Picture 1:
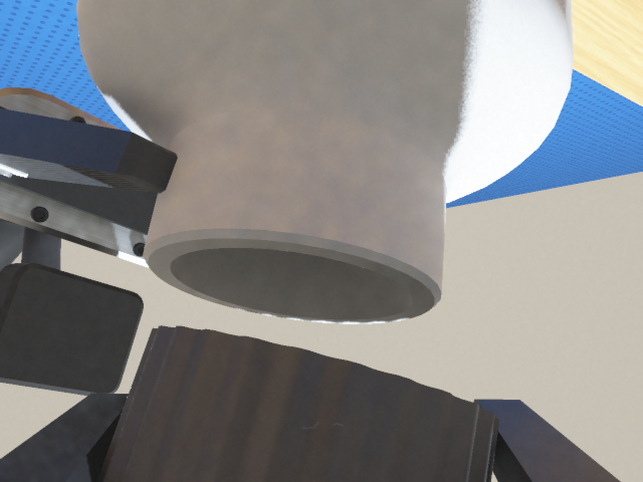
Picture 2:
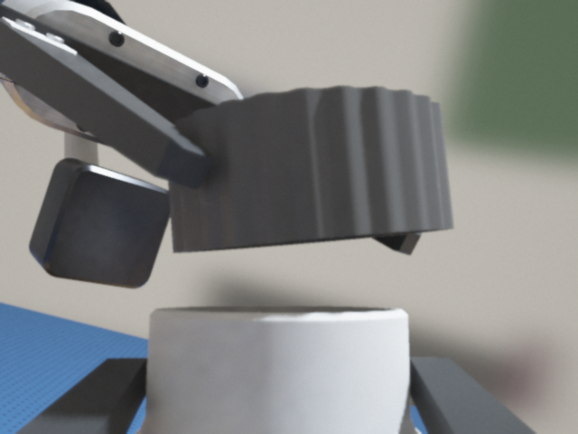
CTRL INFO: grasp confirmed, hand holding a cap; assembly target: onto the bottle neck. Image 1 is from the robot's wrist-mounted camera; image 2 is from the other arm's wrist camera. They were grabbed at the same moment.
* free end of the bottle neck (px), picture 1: (291, 290)
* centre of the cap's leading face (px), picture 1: (320, 379)
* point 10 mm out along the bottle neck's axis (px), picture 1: (282, 348)
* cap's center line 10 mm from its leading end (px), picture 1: (305, 440)
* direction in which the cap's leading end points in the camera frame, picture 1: [0.25, -0.91, 0.33]
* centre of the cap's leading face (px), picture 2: (311, 241)
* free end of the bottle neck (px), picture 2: (278, 308)
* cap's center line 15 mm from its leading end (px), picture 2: (305, 171)
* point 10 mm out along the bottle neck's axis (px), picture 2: (279, 259)
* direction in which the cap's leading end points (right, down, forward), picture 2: [0.09, 0.99, -0.06]
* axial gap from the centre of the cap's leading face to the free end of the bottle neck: 13.9 mm
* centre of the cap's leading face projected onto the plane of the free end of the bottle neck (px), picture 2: (311, 308)
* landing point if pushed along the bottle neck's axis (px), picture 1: (330, 299)
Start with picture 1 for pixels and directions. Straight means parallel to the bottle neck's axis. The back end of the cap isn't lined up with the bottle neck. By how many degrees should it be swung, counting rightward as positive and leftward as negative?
+7°
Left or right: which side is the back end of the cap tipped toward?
Left
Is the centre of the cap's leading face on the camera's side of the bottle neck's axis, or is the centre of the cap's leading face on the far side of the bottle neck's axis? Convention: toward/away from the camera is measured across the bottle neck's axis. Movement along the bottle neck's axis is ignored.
far side
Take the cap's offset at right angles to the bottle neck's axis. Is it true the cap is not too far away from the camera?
No
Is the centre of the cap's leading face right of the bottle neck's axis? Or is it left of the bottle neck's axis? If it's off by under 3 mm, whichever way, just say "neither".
right
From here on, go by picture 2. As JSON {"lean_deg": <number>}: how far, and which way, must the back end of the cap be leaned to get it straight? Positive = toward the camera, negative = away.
{"lean_deg": -5}
